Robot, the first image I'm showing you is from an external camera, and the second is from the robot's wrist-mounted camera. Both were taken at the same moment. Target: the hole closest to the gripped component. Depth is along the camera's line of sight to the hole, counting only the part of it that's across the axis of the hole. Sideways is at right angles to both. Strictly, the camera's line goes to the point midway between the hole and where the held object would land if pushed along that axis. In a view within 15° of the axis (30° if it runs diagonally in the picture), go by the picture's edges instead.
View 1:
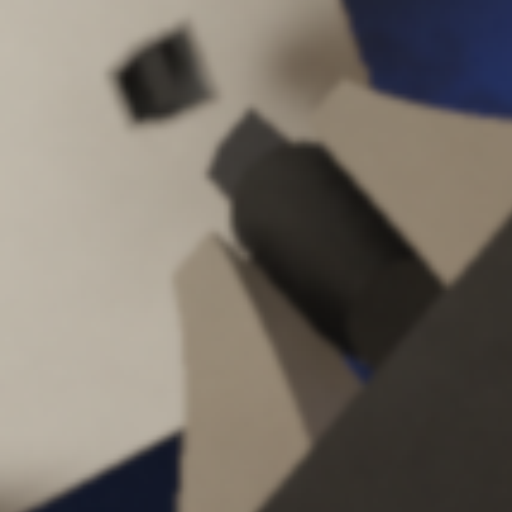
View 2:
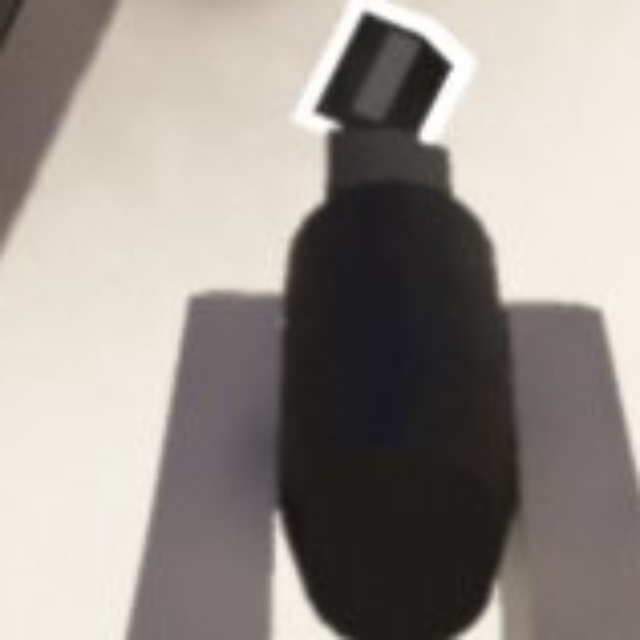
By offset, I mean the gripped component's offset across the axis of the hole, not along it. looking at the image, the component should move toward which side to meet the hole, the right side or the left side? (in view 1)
the left side

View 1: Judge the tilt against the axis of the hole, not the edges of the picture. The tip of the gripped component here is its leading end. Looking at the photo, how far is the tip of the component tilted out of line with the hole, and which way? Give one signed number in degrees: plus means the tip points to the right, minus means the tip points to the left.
-5°

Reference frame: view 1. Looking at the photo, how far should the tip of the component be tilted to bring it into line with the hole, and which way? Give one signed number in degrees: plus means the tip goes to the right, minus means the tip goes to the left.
5°

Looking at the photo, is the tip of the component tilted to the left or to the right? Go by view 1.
To the left.

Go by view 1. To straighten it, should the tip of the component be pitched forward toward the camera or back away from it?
The tip should be pitched forward toward the camera.

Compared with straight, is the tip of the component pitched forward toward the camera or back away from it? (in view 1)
The tip is pitched back away from the camera.

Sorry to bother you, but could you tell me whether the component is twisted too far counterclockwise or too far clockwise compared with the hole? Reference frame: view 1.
Counterclockwise
